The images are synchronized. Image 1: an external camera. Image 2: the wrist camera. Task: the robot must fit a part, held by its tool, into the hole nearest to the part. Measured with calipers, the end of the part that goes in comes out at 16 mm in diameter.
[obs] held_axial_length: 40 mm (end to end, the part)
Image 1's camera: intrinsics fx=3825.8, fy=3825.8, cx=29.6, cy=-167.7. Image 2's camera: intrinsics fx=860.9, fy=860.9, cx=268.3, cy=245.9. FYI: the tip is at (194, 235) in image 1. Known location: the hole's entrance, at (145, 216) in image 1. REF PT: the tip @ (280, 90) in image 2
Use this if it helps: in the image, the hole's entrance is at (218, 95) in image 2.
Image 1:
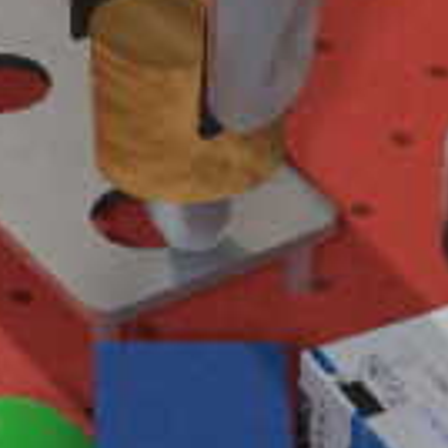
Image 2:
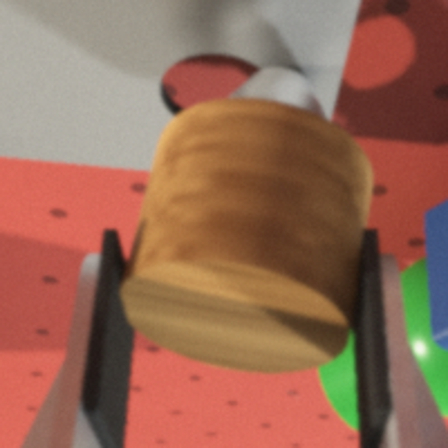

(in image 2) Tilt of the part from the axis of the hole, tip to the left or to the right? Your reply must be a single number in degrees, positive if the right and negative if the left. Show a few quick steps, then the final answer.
Tip at (280, 90)
30 mm back along its center line: (247, 255)
If it were straight, that would be at (272, 258)
The difference has a component of 25.4 px to the left
At about 7.46 px/mm, that's 25.4 / 7.46 = 3.4 mm
Its rear end leans asin(3.4 / 30) = 7° that way, so its tip points to the right
Final answer: 7
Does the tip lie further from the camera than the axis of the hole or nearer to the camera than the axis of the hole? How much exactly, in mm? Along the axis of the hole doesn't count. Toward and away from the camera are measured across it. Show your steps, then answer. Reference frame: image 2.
Image 2: tip at (280, 90), hole at (218, 95)
Image 1: tip at (194, 235), hole at (145, 216)
Let g be the gap along the axis, d the offset away from image 2's camera, and s the offset to the right in image 2
s ≈ 9.6 mm
In image 2 it looks -1.8 mm out along the axis: 0.75 g + 0.66 d - 0.03 s = -1.8
In image 1 it looks -3.0 mm out along the axis: 0.8 g - 0.36 d - 0.49 s = -3.0
Solving: g = 0.7 mm, d = -3.1 mm
Final answer: Nearer, 3.1 mm
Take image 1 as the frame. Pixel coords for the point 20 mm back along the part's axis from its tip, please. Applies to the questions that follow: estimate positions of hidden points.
(188, 130)
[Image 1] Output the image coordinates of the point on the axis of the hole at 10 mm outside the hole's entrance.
(146, 167)
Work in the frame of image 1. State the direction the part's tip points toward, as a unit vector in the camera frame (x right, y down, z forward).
[0.07, 0.90, 0.44]
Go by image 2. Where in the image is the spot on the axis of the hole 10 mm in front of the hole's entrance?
(213, 145)
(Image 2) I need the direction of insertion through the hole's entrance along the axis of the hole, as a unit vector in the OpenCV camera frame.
[0.05, -0.85, 0.53]
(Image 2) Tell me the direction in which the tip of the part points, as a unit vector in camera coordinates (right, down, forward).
[0.16, -0.84, 0.53]
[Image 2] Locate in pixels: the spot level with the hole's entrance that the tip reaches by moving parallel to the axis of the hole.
(281, 86)
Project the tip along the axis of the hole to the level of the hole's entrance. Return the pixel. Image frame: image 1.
(194, 238)
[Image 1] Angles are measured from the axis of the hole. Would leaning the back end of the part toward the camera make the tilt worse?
No
